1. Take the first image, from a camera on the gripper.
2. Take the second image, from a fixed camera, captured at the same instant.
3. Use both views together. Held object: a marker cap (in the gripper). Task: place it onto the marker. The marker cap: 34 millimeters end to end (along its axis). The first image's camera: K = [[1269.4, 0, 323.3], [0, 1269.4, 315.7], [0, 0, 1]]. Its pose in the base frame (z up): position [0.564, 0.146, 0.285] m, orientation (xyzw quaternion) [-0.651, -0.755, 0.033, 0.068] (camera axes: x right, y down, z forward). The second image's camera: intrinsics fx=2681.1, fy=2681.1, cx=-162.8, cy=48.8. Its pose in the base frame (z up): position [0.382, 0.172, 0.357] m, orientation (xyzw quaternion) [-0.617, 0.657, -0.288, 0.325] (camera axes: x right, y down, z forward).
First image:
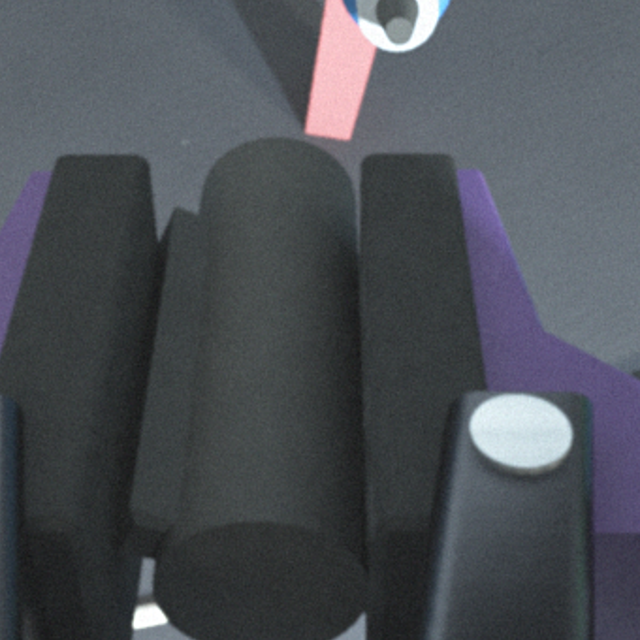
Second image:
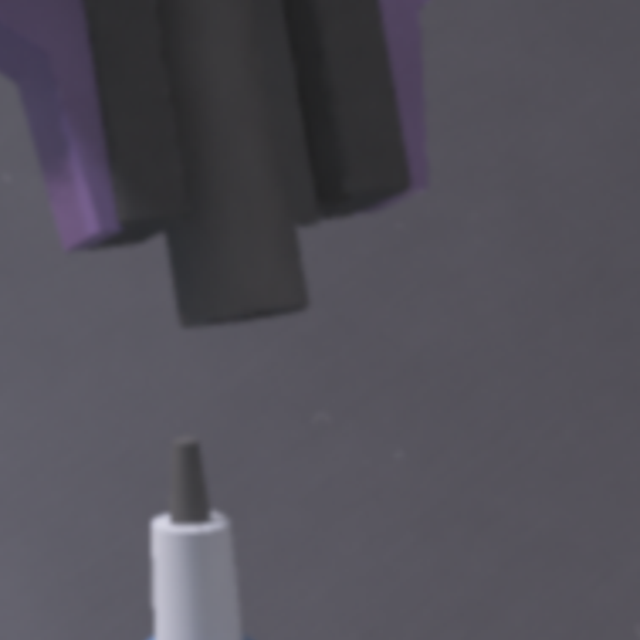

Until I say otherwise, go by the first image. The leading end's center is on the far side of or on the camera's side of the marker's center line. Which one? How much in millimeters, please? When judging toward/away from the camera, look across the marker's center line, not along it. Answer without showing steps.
10.8 mm to the far side

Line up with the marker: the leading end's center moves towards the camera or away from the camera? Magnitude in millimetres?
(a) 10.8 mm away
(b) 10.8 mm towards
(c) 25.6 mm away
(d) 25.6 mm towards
b

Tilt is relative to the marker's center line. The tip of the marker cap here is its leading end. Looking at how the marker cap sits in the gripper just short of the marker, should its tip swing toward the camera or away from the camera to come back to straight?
Its tip should swing 14° away from the camera.

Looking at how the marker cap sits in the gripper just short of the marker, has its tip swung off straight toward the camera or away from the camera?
Its tip has swung 14° toward the camera.

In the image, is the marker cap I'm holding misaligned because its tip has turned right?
No

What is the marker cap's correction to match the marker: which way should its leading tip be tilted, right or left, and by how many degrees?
Right, 3 degrees
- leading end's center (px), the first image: x=278, y=200
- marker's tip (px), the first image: x=399, y=32
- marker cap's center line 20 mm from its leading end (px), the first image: x=269, y=396
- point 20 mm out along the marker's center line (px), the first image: x=406, y=116
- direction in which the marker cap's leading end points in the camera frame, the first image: [0.00, -0.65, 0.76]
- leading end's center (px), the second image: x=244, y=318
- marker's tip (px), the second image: x=185, y=440
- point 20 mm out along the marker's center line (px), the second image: x=168, y=192
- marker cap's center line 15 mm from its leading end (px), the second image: x=215, y=143
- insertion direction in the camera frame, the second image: [0.08, 1.00, 0.06]
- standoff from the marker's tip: 7.5 mm
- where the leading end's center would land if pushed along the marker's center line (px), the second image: x=250, y=406
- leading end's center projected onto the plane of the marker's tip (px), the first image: x=285, y=164

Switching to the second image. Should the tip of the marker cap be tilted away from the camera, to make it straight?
Yes

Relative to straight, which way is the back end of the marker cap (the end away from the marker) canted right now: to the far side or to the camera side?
Far side
